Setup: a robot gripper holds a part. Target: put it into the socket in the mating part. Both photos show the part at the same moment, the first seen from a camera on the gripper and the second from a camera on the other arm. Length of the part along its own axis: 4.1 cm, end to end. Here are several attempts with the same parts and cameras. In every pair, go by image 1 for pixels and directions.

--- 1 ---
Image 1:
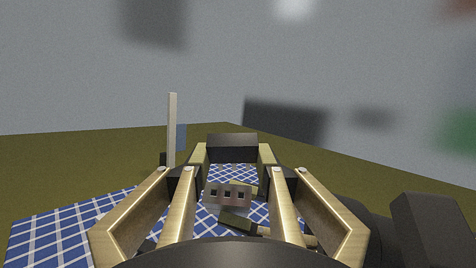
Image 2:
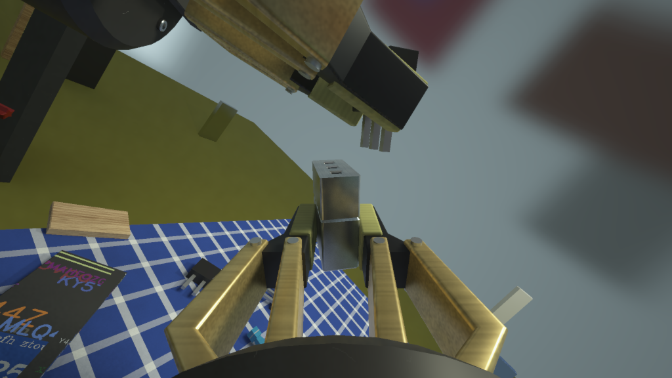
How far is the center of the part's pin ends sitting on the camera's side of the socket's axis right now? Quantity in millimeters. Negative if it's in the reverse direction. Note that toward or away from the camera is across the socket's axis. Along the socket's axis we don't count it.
-19.3

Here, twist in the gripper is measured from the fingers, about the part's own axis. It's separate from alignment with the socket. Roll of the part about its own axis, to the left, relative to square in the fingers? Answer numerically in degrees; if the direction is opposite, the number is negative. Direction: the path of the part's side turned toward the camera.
0

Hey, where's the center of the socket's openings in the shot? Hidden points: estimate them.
(227, 193)

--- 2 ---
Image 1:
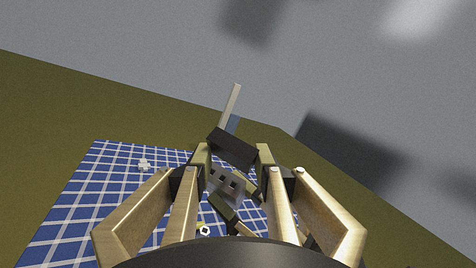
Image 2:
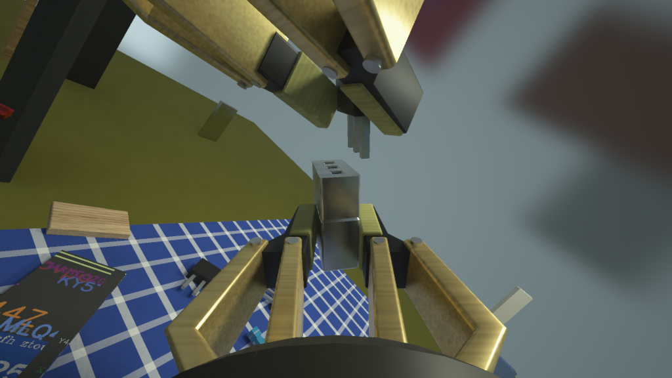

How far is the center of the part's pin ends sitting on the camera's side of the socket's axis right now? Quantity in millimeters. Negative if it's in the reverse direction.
-7.1

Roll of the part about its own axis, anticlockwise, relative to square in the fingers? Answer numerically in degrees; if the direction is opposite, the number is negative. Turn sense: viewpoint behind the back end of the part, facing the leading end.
-32

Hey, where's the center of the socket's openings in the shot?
(222, 177)

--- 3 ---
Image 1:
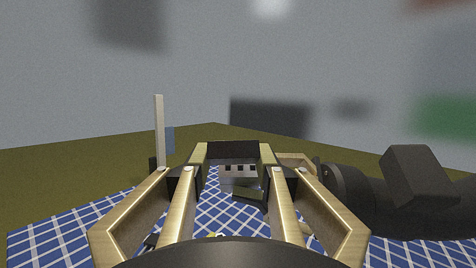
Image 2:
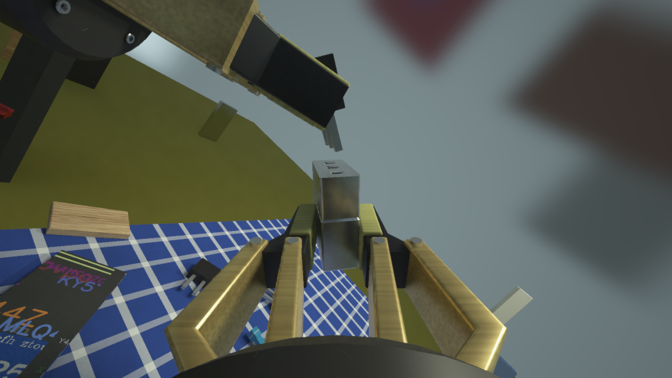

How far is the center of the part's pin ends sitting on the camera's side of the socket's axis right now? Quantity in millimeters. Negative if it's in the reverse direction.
-1.3

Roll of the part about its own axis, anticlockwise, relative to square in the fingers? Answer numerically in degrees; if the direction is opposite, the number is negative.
+3

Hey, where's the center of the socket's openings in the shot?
(240, 167)

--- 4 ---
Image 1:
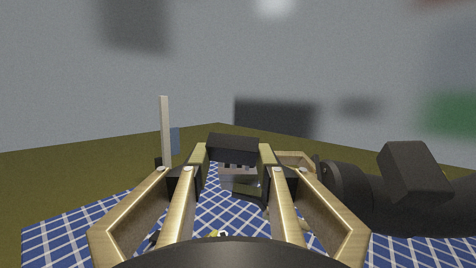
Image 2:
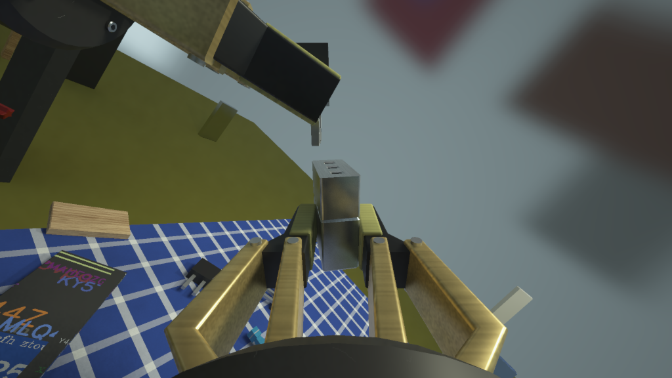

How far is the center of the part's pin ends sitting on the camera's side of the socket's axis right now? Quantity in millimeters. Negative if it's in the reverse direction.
+7.2

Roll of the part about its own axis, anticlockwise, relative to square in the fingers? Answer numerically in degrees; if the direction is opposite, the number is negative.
-9

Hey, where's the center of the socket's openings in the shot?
(239, 165)

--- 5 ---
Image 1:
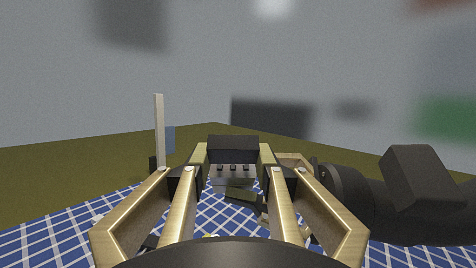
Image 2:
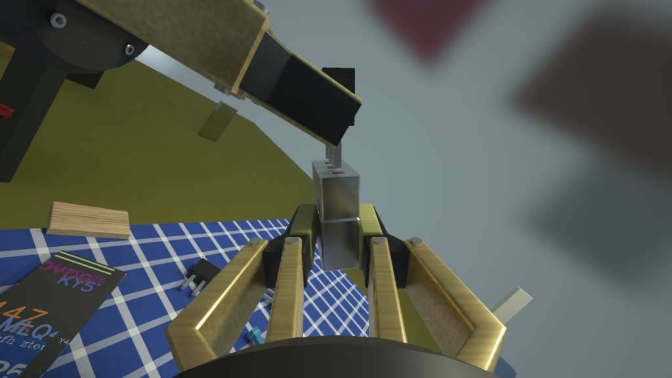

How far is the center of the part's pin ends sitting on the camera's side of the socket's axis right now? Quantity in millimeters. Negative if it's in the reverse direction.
0.0

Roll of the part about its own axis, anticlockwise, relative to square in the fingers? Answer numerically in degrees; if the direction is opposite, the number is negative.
0

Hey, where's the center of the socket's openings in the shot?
(232, 167)
